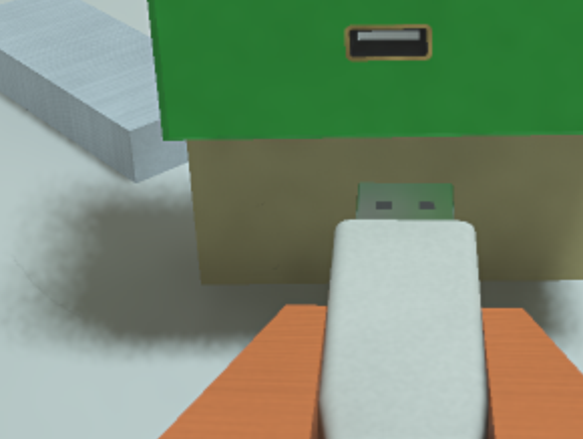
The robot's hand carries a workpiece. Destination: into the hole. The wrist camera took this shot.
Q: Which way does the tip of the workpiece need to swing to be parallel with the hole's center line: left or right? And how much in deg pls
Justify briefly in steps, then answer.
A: Tip at [405, 197]
30 mm back along its center line: [403, 341]
If it were straight, that would be at [406, 342]
The difference has a component of 3.0 px left
At about 9.34 px/mm, that's 3.0 / 9.34 = 0.3 mm
Its rear end leans asin(0.3 / 30) = 1° that way, so its tip points right
Final answer: left, 1°
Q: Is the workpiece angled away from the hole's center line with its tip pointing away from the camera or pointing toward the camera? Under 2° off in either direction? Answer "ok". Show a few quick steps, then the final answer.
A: Tip at [405, 197]
30 mm back along its center line: [403, 341]
If it were straight, that would be at [406, 342]
The difference has a component of 1.6 px toward the camera
At about 7.55 px/mm, that's 1.6 / 7.55 = 0.2 mm
Its rear end leans asin(0.2 / 30) = 0° that way
Final answer: ok
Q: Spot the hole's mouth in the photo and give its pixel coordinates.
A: [388, 42]
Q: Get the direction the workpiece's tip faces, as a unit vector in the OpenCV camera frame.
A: [0.02, -0.45, 0.89]
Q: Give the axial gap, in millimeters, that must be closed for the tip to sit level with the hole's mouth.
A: 44.8 mm
